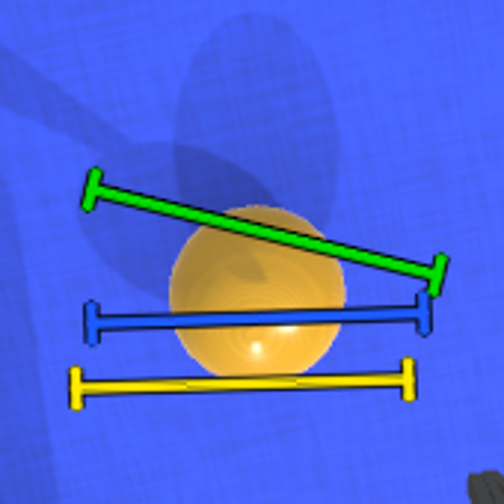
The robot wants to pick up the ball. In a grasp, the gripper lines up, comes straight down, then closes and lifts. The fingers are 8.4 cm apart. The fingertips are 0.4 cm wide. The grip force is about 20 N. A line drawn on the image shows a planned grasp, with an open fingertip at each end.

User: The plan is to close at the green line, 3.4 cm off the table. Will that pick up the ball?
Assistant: No
